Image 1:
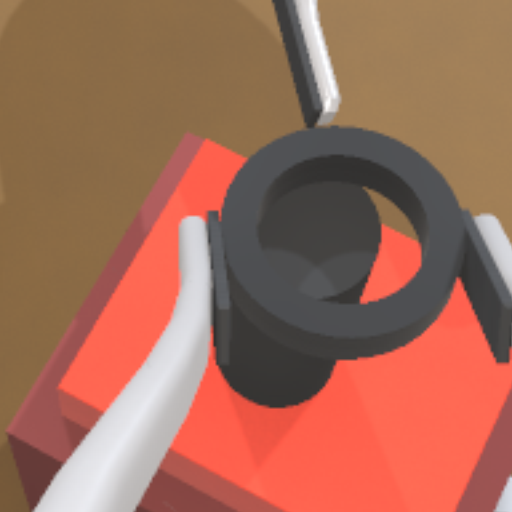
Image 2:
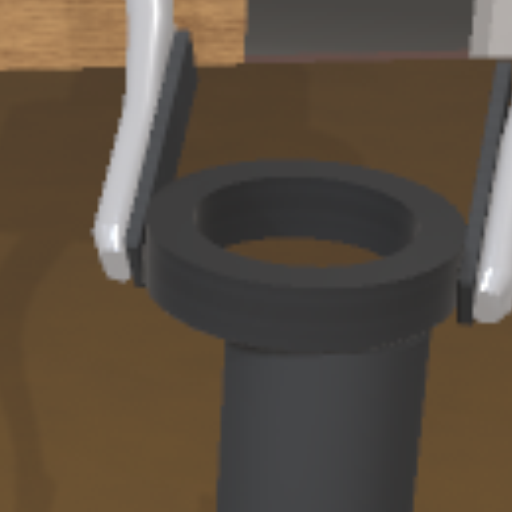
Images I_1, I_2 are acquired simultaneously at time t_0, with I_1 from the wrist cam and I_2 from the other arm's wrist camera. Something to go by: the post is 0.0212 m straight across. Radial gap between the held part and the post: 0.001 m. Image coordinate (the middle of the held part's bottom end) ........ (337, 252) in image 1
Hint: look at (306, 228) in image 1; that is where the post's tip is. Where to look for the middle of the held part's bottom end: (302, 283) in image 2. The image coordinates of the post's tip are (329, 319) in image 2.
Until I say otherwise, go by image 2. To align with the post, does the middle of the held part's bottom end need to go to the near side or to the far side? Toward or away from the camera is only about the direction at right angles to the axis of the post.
Near side

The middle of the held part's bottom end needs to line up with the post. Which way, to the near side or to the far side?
Near side

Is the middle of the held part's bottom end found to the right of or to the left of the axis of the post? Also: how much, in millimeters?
3 mm left

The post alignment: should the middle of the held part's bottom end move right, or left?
Right

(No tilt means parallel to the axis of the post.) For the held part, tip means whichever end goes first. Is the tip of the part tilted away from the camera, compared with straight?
Yes

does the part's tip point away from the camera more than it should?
yes
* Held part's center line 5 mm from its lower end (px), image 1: (341, 234)
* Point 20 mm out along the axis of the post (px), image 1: (322, 167)
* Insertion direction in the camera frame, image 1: [0.00, 0.44, 0.90]
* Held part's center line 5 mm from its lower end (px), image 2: (304, 238)
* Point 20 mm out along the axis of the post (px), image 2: (344, 123)
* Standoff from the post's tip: 2 mm
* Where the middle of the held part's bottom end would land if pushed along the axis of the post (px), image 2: (300, 302)
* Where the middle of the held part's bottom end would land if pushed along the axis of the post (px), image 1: (335, 258)

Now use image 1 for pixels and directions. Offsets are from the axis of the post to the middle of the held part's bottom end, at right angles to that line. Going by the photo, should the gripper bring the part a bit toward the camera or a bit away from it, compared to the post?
A bit away from the camera, 3 mm.
